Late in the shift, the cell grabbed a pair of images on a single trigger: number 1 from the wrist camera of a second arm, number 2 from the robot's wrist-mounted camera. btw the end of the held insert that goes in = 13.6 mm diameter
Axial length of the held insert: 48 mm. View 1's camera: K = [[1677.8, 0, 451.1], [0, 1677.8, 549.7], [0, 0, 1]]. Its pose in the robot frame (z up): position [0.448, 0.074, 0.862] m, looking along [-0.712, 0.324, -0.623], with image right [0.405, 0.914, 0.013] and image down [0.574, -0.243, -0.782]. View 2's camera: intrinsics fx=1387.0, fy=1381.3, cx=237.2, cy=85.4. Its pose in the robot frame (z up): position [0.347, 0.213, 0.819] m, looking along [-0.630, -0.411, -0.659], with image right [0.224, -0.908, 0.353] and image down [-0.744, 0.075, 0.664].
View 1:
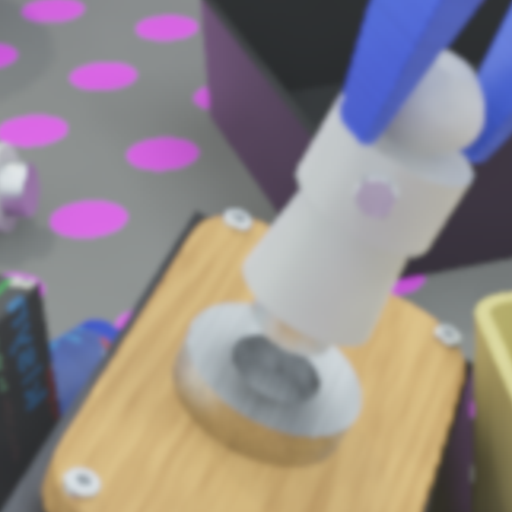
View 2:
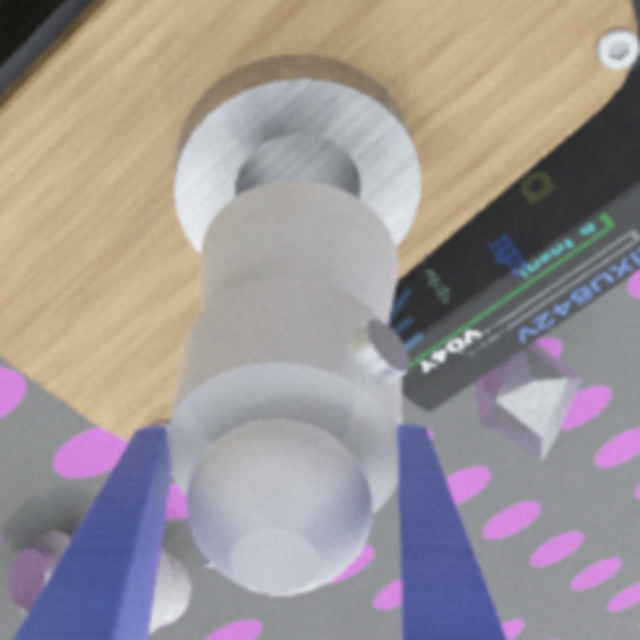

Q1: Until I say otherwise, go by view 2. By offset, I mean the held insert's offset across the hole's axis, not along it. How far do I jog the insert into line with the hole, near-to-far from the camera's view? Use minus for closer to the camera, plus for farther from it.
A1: -1.6 mm

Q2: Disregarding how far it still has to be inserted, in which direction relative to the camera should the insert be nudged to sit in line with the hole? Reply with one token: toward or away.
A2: toward

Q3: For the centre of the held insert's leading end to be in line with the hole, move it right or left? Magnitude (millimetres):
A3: 0.3 mm right

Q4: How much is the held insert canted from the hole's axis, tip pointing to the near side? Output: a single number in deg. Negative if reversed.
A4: 2

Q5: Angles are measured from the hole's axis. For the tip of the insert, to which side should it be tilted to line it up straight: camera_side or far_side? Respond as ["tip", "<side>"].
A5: ["tip", "far_side"]

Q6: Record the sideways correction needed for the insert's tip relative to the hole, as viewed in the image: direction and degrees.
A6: Left, 7°

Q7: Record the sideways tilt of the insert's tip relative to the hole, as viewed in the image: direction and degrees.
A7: Right, 7°
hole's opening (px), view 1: [276, 368]
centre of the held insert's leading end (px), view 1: [289, 329]
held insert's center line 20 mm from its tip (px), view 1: [353, 225]
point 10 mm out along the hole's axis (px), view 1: [302, 320]
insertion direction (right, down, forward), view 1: [-0.46, 0.64, 0.61]
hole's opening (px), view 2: [298, 190]
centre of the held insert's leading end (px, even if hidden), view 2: [300, 232]
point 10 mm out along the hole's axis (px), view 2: [304, 235]
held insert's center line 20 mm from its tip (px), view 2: [291, 345]
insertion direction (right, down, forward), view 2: [-0.03, -0.43, 0.90]
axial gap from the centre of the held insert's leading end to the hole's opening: 6.7 mm
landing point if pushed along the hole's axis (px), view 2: [296, 202]
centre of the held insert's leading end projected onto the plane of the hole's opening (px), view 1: [272, 360]

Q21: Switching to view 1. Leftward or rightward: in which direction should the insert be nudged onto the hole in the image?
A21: Rightward

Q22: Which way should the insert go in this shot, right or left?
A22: It should go right.

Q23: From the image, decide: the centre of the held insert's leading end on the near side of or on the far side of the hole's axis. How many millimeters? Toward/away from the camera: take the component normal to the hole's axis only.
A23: 1.2 mm to the far side

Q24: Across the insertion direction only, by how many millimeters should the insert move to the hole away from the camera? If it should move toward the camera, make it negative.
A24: -1.2 mm
